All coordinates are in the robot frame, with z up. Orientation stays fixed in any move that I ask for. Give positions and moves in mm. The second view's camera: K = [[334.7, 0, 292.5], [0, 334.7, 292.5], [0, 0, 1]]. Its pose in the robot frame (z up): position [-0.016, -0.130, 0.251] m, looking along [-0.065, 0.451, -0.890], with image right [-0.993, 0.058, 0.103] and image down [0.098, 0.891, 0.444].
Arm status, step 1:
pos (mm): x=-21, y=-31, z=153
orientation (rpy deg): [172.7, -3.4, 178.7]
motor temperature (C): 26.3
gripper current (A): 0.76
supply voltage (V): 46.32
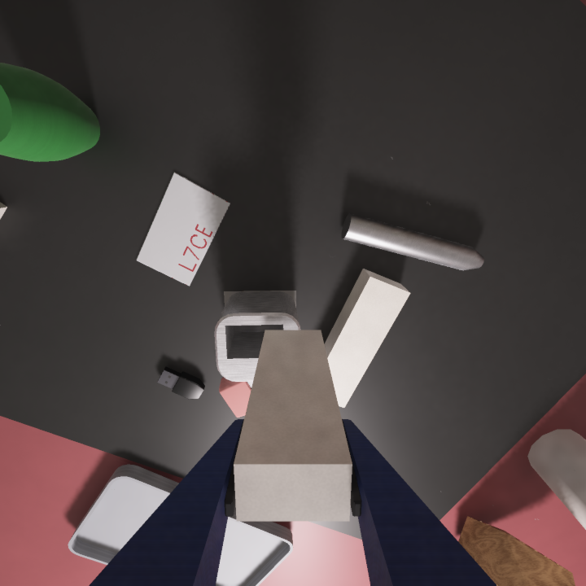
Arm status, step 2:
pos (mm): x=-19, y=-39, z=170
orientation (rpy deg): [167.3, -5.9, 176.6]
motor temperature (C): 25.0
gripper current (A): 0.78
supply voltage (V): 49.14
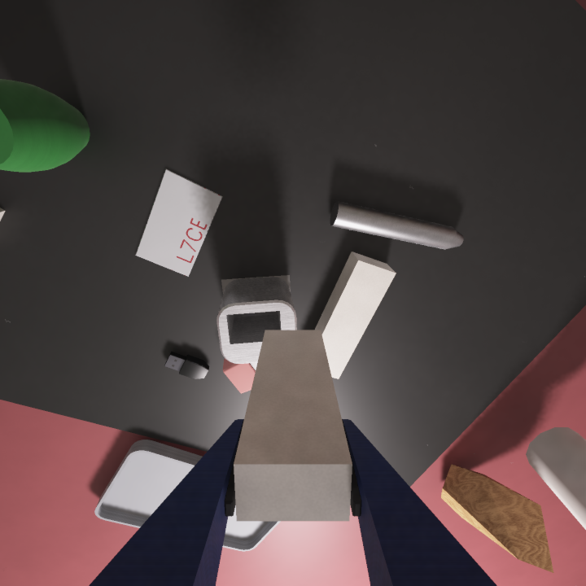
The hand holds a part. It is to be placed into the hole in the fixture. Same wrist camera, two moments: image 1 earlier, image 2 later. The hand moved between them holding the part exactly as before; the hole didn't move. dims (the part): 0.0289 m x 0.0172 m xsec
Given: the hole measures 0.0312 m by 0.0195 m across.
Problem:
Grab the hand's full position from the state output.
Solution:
x=-19, y=-39, z=170
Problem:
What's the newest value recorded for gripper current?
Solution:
0.78 A
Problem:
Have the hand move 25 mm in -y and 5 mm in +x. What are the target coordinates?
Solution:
x=-14, y=-64, z=170
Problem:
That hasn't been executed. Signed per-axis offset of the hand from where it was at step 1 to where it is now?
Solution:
x=2, y=-8, z=17
